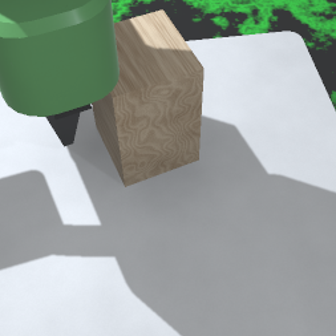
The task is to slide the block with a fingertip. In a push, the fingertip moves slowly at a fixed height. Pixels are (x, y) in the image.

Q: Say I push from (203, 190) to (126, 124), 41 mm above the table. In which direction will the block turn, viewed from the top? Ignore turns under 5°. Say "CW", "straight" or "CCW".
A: CW
